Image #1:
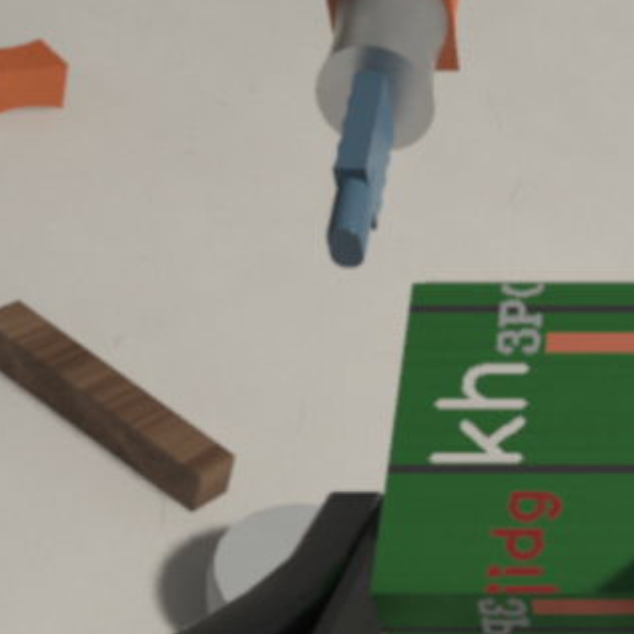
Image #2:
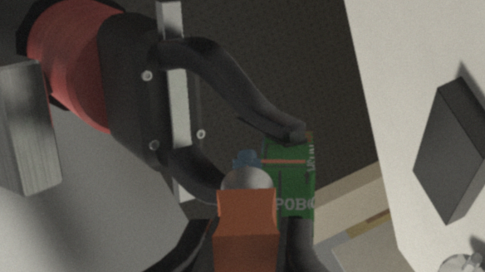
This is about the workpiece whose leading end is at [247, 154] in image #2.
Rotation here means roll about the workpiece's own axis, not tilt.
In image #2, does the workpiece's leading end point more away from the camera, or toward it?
away

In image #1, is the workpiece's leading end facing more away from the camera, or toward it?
toward
